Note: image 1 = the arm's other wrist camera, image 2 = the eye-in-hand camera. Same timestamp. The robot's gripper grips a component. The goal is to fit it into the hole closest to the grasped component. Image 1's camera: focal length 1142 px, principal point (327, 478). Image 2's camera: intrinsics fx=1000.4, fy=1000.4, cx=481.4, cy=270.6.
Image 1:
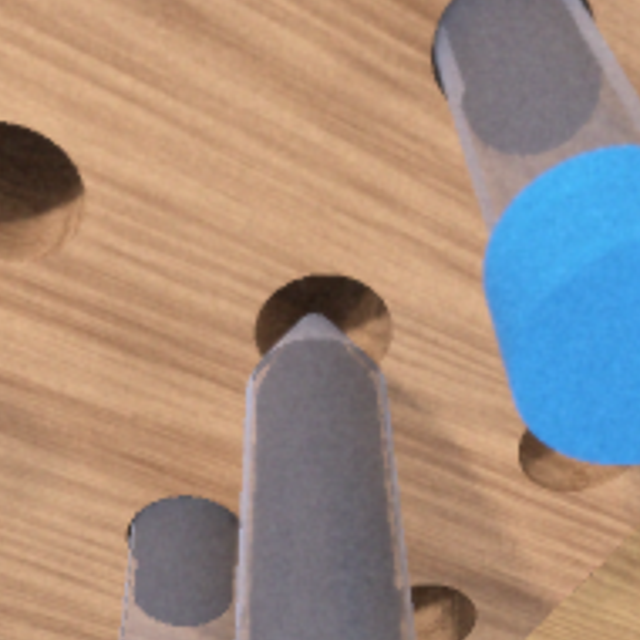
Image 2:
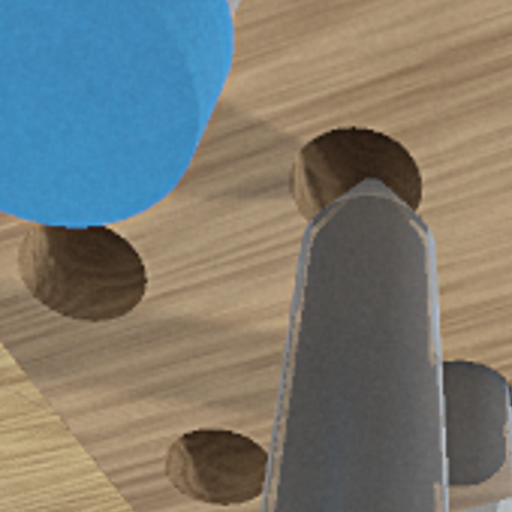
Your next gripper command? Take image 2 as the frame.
Swing the component's tail end 2 degrees to the left, pivoting on its leading end. Move the component 2 mm to the left. Then slide it straight in.
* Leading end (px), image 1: (314, 327)
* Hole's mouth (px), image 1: (323, 333)
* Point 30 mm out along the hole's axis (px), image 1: (336, 490)
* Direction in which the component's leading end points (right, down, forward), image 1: [-0.03, -0.65, 0.76]
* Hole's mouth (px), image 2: (356, 186)
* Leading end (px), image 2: (371, 192)
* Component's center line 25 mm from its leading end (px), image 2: (366, 303)
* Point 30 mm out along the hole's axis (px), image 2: (336, 322)
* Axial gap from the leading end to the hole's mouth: 1 mm
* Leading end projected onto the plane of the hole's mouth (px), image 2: (372, 187)
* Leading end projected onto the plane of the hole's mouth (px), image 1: (314, 322)
